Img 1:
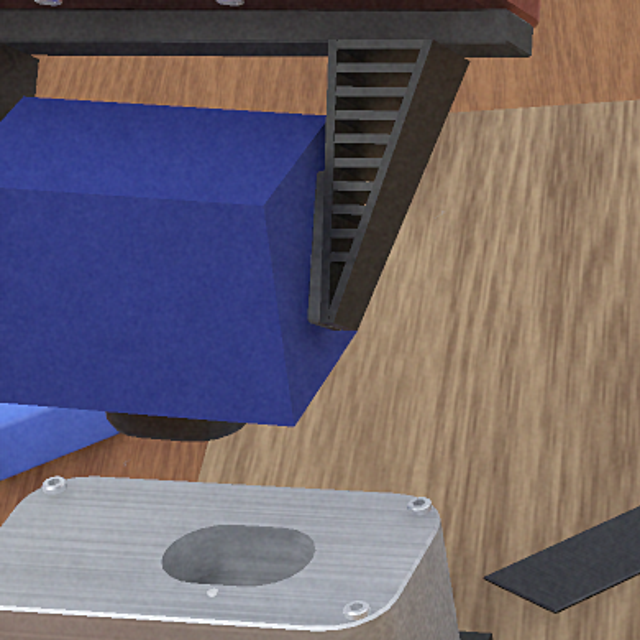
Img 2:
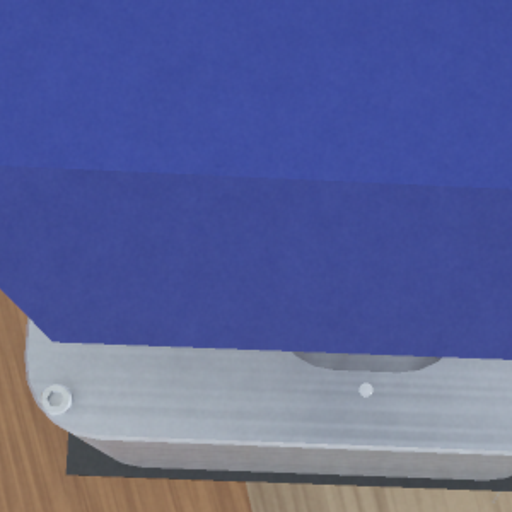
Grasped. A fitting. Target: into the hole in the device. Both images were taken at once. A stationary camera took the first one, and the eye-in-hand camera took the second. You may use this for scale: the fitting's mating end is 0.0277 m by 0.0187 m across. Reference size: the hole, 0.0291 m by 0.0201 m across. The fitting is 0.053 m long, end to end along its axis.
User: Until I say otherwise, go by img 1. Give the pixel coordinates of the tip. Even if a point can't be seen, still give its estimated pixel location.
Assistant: (181, 414)
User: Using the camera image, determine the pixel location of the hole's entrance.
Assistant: (238, 555)
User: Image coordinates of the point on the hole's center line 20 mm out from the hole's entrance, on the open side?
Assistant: (220, 462)
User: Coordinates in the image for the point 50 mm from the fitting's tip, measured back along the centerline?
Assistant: (142, 166)
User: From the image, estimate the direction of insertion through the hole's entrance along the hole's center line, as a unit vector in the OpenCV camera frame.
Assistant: [0.09, 0.85, 0.52]
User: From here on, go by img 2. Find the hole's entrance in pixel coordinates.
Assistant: (369, 304)
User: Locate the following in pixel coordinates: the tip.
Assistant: (331, 232)
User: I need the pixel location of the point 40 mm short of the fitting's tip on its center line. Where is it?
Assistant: (349, 40)
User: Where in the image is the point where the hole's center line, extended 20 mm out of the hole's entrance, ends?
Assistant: (374, 258)
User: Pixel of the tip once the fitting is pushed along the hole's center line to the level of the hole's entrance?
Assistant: (332, 306)
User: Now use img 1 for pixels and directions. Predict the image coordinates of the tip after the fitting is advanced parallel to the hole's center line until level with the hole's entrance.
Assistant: (210, 554)
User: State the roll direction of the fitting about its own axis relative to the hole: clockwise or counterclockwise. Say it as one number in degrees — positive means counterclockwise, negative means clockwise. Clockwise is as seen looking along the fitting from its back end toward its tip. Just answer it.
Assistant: 1
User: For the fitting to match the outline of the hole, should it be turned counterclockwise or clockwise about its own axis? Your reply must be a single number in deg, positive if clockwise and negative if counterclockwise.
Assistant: 1
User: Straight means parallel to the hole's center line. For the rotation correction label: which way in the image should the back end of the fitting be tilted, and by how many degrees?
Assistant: Left, 2°
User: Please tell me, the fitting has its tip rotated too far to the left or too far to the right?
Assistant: Too far to the left.
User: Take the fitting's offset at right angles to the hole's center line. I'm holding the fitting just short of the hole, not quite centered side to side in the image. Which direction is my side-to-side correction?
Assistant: Rightward.
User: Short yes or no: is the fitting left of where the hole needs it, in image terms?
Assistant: Yes
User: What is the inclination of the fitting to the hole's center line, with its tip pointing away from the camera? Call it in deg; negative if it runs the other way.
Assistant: 1
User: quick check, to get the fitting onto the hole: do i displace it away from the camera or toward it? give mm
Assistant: toward the camera, 2.0 mm
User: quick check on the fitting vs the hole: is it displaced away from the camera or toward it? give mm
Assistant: away from the camera, 2.0 mm
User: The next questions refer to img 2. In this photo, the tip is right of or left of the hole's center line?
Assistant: left
